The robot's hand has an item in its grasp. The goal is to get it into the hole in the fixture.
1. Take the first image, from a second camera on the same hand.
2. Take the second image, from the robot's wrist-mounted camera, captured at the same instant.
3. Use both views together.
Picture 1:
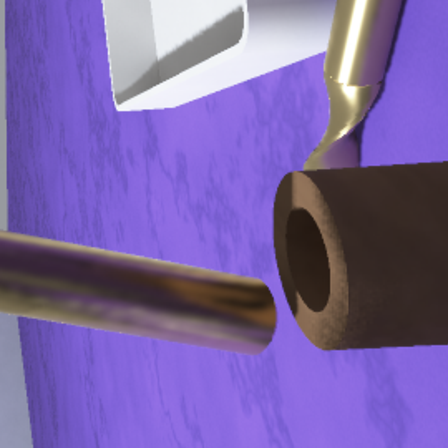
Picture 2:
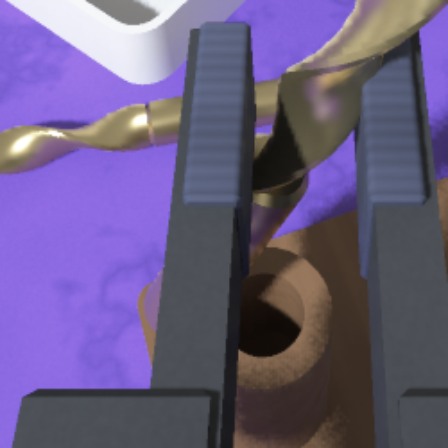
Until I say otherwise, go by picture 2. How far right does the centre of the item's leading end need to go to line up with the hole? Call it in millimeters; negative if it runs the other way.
13.9

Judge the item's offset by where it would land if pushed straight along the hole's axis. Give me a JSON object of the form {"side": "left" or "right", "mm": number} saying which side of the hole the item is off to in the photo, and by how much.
{"side": "left", "mm": 13.9}

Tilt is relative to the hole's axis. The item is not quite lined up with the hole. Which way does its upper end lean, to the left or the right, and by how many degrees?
To the right, 22°

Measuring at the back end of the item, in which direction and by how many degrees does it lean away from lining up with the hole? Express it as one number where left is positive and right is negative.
-22°
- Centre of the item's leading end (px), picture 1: [258, 317]
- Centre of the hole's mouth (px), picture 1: [306, 258]
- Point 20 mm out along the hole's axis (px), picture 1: [151, 267]
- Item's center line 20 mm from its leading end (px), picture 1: [129, 294]
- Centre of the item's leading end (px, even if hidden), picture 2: [175, 309]
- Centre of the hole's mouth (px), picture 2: [263, 314]
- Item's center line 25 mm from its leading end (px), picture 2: [223, 238]
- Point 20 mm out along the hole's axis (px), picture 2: [259, 260]
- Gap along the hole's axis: 3.7 mm
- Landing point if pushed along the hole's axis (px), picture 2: [177, 318]
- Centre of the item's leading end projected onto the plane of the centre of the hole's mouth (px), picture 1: [284, 315]

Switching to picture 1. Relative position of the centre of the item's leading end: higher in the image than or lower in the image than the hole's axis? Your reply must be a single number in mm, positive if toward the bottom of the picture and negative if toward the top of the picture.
7.3

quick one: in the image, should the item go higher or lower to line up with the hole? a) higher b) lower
a
